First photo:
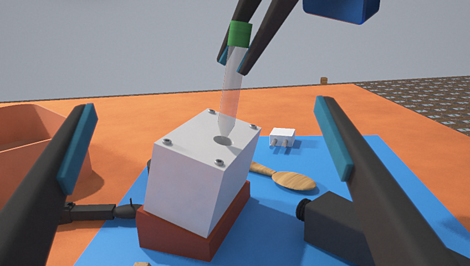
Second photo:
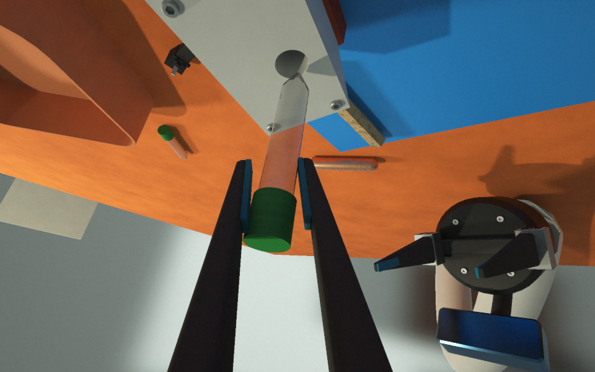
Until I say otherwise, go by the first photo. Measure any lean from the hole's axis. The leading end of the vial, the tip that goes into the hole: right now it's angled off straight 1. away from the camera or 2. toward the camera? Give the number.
2
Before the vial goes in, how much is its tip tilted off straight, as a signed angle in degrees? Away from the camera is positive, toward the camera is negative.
-10°
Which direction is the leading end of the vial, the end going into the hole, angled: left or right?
right
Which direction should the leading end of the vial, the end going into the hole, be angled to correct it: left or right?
left
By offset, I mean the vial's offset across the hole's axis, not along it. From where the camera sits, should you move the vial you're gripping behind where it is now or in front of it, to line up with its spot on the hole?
Behind
